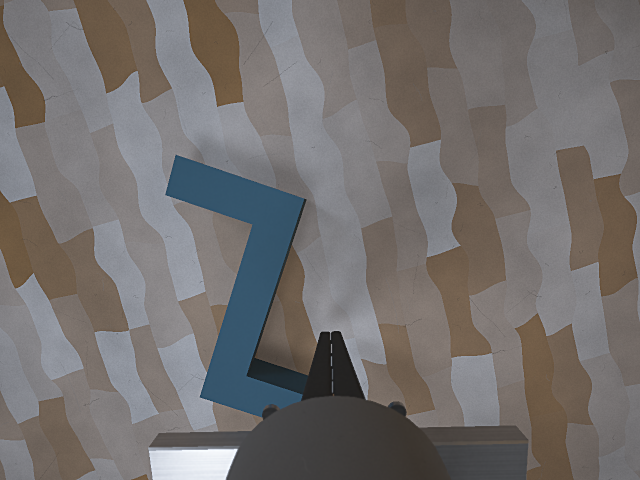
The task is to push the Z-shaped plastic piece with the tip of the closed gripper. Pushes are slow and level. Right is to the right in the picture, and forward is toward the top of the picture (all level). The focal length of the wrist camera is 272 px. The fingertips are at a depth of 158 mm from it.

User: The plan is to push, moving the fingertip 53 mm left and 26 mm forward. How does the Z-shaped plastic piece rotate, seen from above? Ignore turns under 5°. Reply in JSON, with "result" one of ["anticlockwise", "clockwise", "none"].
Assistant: {"result": "none"}

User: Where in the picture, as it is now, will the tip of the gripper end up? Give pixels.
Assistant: [239, 294]

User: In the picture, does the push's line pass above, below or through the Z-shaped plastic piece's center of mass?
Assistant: Through it

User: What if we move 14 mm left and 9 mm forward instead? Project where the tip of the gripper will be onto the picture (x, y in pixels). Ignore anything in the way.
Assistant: [305, 323]
